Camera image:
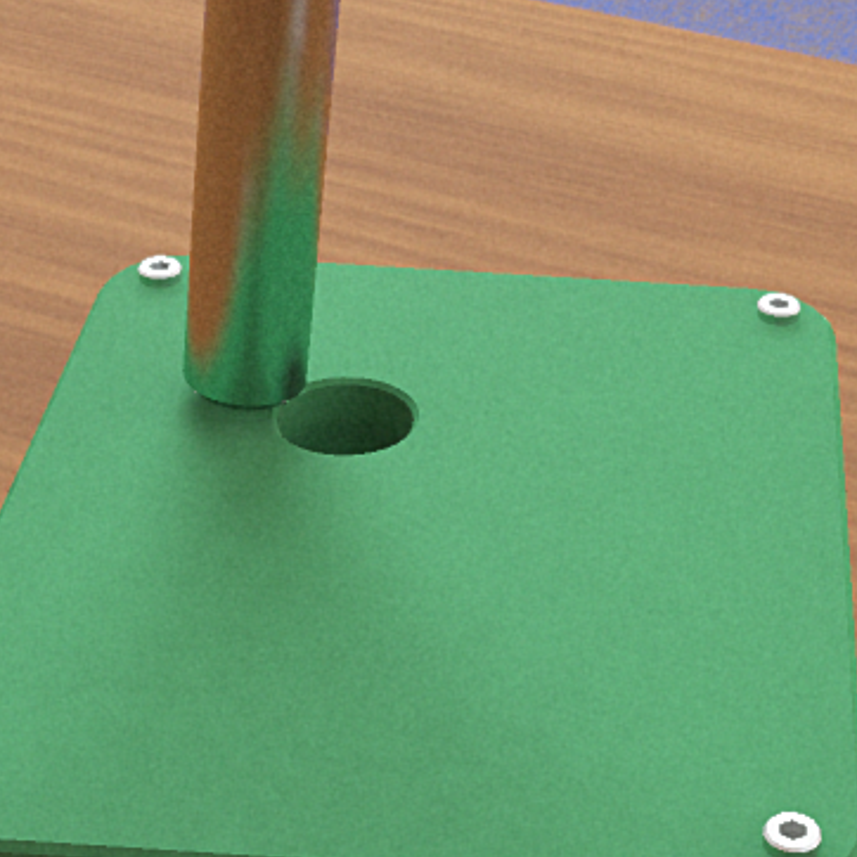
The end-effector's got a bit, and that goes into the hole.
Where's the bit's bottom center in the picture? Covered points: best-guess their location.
(244, 386)

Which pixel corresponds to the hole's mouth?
(345, 415)

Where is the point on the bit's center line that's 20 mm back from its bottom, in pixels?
(259, 179)

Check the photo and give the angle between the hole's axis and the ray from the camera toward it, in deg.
58

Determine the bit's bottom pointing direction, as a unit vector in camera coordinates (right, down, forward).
[-0.14, 0.85, 0.51]

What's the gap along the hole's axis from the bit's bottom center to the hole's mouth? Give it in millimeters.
0.6 mm

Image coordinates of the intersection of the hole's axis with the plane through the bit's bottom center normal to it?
(345, 409)

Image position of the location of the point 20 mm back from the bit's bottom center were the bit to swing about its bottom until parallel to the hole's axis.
(234, 183)

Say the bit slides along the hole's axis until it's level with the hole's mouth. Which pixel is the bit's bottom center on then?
(244, 392)

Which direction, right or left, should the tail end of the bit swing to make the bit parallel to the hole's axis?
Left

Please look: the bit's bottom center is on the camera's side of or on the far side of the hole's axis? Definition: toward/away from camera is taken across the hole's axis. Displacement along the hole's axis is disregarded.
Far side

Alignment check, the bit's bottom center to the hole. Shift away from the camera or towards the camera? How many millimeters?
4.3 mm towards

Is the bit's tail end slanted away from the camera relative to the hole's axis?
Yes

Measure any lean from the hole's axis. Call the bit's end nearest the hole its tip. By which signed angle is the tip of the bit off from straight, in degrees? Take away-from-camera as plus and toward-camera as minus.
-3°

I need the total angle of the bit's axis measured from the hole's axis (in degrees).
6
